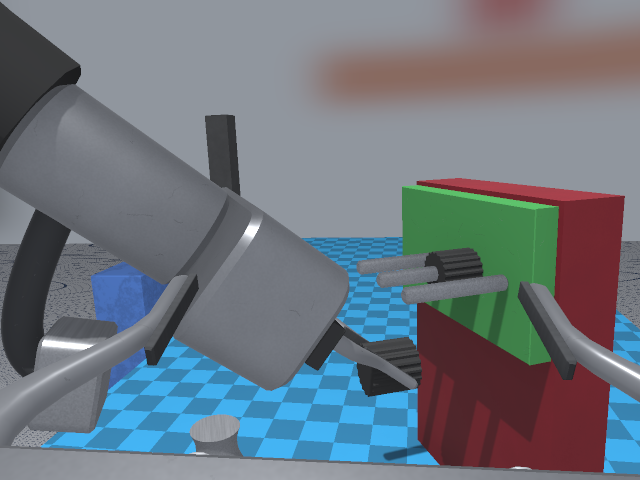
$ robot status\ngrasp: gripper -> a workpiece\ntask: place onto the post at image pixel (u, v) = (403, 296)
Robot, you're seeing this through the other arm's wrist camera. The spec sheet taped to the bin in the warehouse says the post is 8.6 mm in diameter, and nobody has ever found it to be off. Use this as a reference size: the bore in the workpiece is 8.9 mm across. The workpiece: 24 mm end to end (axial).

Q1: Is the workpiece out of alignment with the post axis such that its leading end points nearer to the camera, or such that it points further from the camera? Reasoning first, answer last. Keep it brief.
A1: If it were straight, the workpiece would be seen about 66° from end-on
It's seen about 68° from end-on
Its back end leans 68 - 66 = 2° further from the camera, so its leading end points nearer to the camera
Answer: Nearer
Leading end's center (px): [410, 362]
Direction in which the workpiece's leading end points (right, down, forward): [0.97, -0.09, 0.24]
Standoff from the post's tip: 1.3 mm
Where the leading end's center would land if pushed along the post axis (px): [413, 362]
